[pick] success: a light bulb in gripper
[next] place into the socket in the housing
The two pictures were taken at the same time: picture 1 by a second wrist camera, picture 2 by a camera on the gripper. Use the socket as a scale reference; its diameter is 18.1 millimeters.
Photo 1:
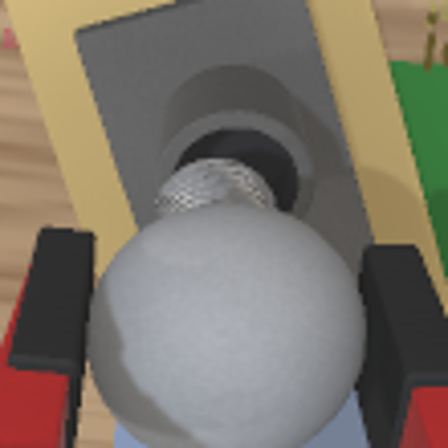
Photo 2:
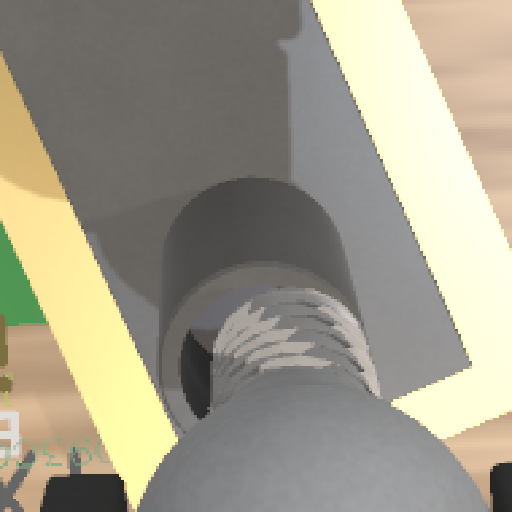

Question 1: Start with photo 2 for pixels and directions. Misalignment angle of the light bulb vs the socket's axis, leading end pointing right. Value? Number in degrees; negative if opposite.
1
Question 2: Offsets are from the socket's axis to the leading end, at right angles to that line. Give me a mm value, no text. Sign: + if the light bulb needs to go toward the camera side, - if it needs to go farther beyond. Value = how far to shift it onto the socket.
-2.2
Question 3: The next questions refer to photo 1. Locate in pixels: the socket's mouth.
[235, 185]
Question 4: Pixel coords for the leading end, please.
[214, 209]
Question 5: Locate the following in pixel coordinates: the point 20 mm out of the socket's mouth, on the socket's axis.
[239, 244]
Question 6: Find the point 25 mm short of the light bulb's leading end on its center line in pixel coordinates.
[221, 290]
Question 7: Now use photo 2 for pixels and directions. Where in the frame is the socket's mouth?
[264, 367]
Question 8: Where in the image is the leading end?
[291, 361]
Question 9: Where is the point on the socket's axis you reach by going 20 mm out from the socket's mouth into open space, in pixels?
[276, 479]
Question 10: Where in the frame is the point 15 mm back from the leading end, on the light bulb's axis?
[299, 444]
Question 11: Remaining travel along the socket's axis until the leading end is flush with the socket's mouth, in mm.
3.7 mm
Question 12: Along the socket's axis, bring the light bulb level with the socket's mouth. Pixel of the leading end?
[288, 344]
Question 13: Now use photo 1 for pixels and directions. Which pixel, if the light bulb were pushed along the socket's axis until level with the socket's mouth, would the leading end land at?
[214, 199]
